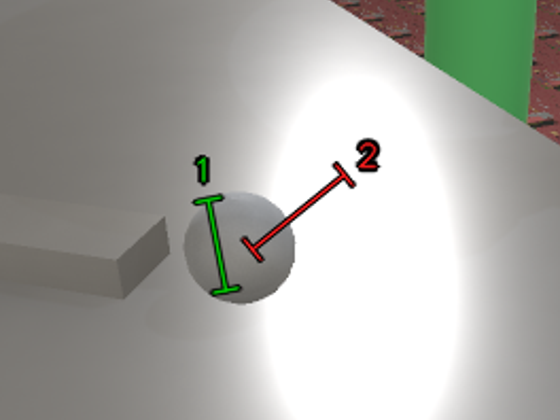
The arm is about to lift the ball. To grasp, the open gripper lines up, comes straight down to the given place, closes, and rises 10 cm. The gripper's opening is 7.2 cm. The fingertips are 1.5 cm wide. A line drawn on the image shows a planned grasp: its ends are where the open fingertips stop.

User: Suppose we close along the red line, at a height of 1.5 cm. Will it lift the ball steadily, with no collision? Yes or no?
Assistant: No
